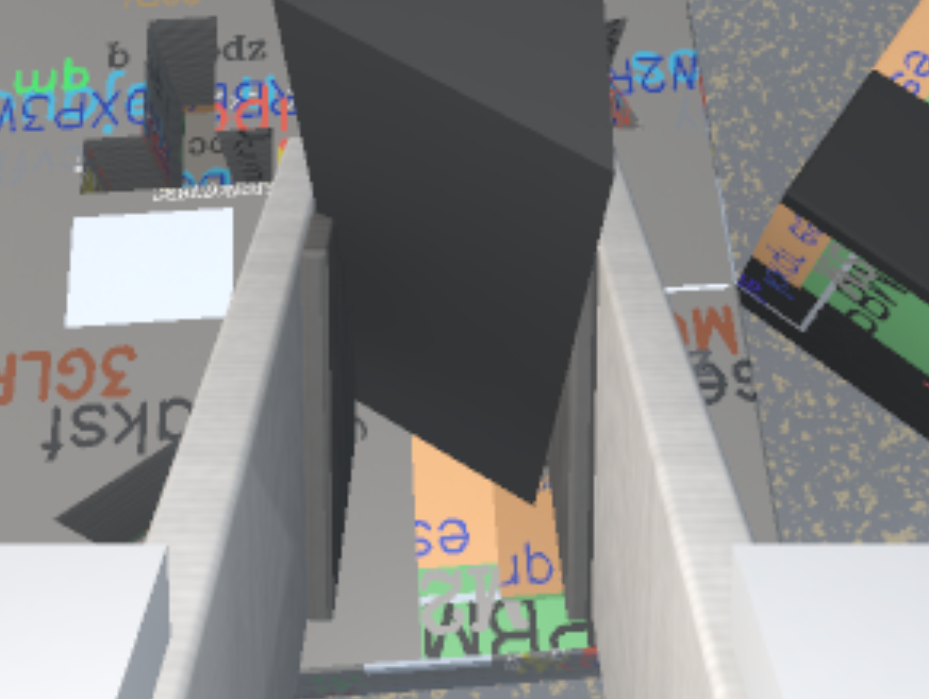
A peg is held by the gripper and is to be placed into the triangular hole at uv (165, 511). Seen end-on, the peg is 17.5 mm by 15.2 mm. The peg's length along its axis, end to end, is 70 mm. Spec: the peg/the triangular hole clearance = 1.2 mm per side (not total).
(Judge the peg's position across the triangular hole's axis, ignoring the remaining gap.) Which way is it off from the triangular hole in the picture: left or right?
Right
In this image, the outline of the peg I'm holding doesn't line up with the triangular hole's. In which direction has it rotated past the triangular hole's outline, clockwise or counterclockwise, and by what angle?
Clockwise, 3.7°.
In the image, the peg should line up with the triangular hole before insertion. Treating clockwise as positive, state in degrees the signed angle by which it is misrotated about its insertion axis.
+3.7°
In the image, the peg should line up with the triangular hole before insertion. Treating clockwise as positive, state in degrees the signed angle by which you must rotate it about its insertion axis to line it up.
-3.7°
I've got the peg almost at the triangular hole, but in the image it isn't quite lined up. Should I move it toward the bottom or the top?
bottom
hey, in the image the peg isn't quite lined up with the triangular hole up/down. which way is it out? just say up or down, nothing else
up
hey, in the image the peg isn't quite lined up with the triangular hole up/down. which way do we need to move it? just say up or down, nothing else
down
